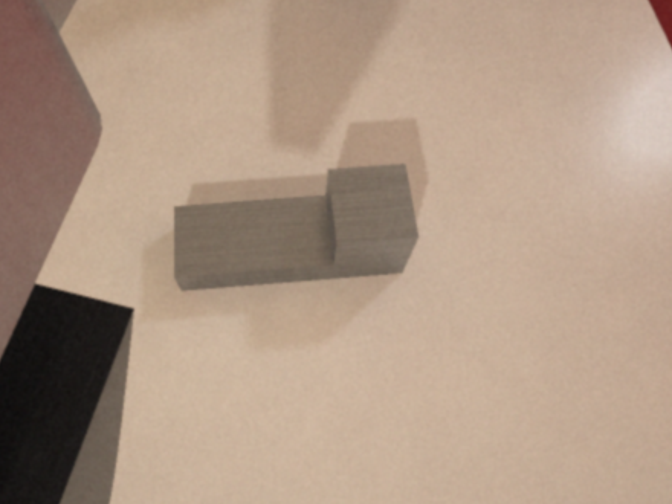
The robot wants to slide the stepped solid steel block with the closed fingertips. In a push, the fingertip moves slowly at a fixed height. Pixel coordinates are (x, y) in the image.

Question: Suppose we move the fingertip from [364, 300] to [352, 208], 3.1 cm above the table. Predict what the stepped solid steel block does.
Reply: It slides, and turns counterclockwise by about 30° (seen from above).
